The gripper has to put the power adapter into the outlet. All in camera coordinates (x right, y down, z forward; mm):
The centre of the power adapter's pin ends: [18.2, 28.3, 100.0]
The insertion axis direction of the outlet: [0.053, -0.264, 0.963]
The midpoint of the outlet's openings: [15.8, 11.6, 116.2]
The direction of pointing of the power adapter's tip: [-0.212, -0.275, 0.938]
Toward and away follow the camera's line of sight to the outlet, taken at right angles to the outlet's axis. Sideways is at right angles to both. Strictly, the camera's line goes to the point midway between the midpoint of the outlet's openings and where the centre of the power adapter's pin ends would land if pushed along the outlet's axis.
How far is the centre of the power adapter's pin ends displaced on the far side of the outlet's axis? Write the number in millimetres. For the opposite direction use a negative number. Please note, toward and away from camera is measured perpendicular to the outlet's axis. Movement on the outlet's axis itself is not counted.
+12
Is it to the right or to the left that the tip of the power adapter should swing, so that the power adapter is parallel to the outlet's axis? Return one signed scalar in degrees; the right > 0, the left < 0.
+15
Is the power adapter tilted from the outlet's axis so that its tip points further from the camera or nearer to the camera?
nearer
